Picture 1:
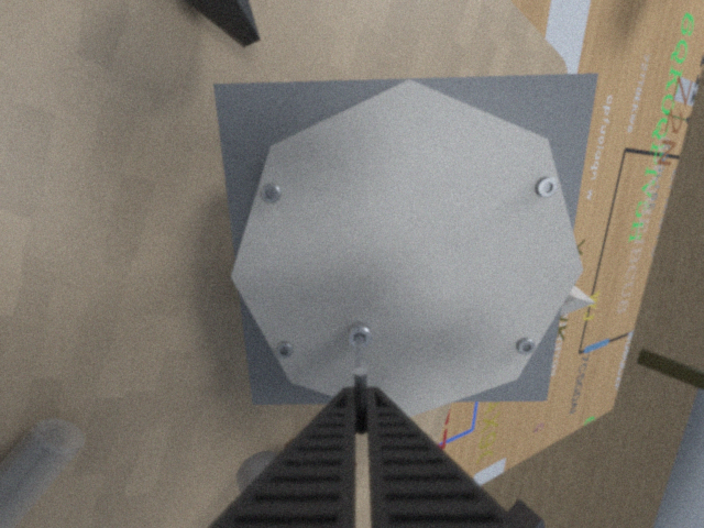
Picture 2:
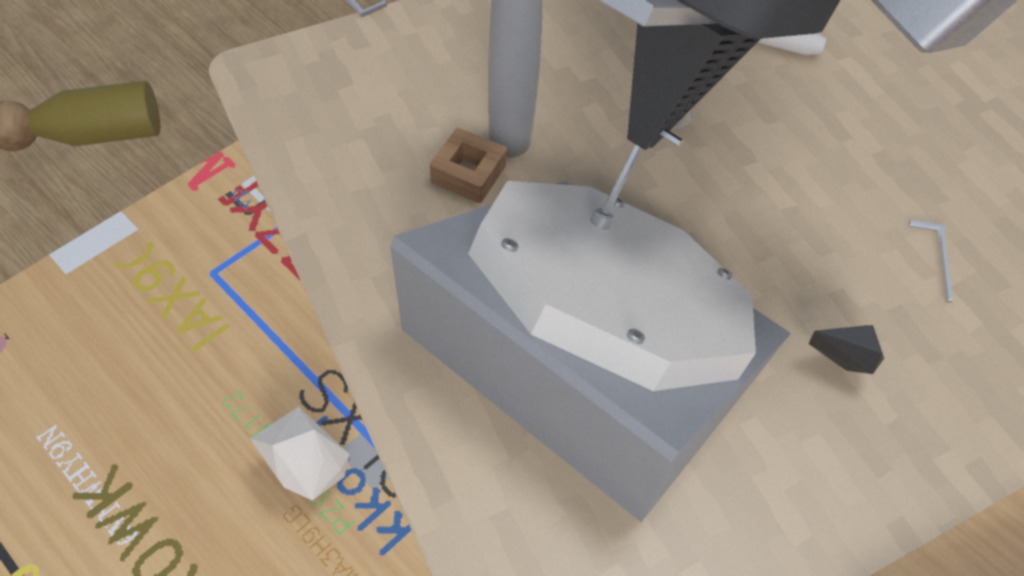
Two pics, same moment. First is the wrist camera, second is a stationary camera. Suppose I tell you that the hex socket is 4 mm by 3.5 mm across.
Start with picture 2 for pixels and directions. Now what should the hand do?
It's lined up and straight, so guide it straight in.
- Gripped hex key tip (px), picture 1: (359, 338)
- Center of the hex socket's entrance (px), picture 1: (359, 338)
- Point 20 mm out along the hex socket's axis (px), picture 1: (360, 375)
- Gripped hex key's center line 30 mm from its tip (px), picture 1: (360, 400)
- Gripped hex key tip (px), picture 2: (604, 212)
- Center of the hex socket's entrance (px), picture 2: (604, 213)
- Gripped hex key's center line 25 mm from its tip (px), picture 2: (634, 155)
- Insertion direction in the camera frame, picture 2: [-0.37, 0.78, 0.50]
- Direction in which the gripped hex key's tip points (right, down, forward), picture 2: [-0.37, 0.78, 0.50]
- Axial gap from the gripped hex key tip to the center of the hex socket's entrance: 0.2 mm
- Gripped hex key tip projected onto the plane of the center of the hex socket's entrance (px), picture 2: (604, 213)
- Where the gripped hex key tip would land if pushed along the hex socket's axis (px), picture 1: (359, 338)
